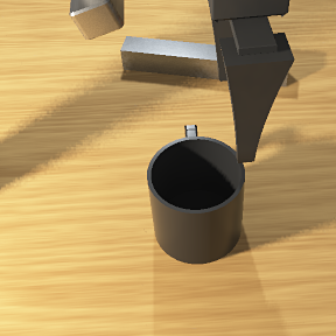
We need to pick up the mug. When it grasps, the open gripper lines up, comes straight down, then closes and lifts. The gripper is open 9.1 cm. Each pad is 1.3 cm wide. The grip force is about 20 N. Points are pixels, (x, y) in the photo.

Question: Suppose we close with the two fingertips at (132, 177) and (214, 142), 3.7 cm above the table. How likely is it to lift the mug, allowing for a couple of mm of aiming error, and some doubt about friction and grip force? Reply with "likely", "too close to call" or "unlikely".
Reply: likely
